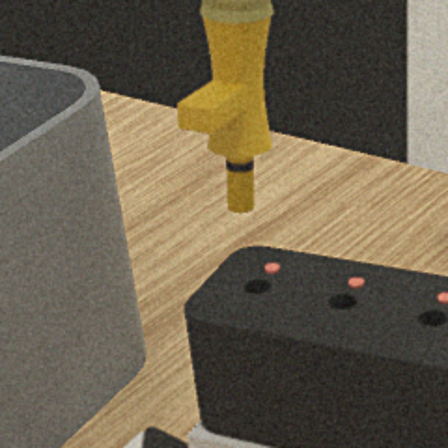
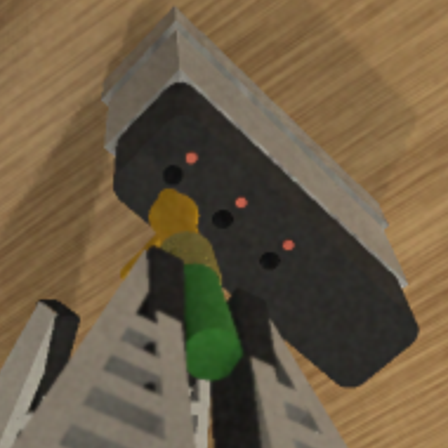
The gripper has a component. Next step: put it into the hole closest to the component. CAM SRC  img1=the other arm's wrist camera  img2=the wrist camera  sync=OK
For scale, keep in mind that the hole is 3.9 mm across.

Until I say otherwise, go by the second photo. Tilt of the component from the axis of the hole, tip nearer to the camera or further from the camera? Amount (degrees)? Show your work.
If it were straight, the component would be seen about 24° from end-on
It's seen about 23° from end-on
Its back end leans 24 - 23 = 1° nearer to the camera, so its tip points further from the camera
Final answer: 1° further

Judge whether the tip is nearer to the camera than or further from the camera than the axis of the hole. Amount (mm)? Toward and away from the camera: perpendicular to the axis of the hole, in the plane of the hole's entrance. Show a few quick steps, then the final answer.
The second photo: tip at (168, 197), hole at (172, 175)
The first photo: tip at (241, 207), hole at (257, 286)
Let g be the gap along the axis, d the offset away from the second photo's camera, and s the offset to the right in the second photo
s ≈ -0.9 mm
In the second photo it looks 3.7 mm out along the axis: 0.38 g + 0.93 d + 0.01 s = 3.7
In the first photo it looks 10.1 mm out along the axis: 0.87 g - 0.48 d + 0.15 s = 10.1
Solving: g = 11.4 mm, d = -0.7 mm
Final answer: 0.7 mm nearer

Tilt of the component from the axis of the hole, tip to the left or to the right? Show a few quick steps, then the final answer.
Tip at (168, 197)
50 mm back along its center line: (209, 345)
If it were straight, that would be at (175, 355)
The difference has a component of 34.4 px to the right
At about 7.86 px/mm, that's 34.4 / 7.86 = 4.4 mm
Its back end leans asin(4.4 / 50) = 5° that way, so its tip points to the left
Final answer: left
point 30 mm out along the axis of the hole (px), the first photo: (235, 63)
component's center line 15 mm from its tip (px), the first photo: (238, 89)
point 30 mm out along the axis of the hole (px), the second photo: (177, 249)
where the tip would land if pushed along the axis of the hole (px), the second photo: (167, 171)
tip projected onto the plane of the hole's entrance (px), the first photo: (249, 285)
